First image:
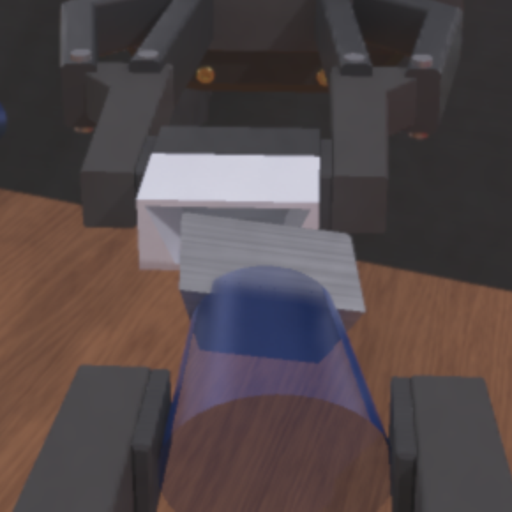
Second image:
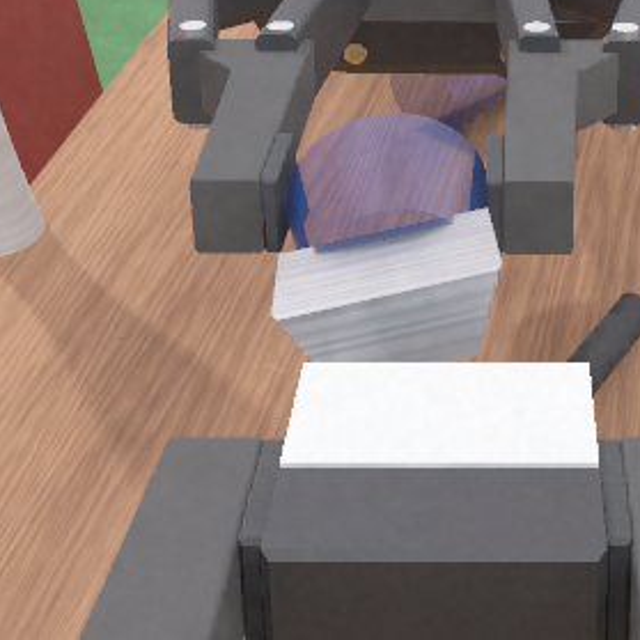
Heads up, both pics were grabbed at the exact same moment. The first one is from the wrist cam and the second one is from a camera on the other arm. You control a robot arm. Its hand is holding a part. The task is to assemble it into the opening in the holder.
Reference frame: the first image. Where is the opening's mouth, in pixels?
[228, 236]

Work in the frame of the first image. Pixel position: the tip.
[260, 248]

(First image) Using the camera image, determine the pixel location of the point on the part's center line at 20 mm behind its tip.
[266, 328]

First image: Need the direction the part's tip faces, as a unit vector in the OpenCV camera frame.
[-0.07, -0.43, 0.90]

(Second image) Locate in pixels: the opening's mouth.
[447, 416]

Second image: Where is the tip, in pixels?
[396, 333]

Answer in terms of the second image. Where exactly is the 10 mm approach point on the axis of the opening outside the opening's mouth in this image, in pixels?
[450, 368]

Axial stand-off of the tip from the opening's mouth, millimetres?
11.0 mm

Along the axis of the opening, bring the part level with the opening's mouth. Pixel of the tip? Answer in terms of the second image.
[390, 385]

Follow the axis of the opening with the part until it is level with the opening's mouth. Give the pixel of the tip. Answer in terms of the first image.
[263, 216]

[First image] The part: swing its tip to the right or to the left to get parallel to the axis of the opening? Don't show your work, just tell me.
Right

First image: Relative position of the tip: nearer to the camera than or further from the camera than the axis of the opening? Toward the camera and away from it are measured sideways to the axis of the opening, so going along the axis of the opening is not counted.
Nearer

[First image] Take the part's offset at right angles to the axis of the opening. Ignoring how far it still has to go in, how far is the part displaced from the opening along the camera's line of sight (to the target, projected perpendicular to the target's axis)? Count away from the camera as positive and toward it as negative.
-4.7 mm

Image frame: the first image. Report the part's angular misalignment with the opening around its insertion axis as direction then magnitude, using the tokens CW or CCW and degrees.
CW 11.0

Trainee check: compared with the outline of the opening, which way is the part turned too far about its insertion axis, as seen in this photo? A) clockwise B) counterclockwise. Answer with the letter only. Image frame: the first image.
A

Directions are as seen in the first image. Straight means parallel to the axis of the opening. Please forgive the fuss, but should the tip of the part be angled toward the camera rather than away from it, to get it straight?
No

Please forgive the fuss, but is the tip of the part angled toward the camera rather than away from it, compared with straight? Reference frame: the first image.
Yes
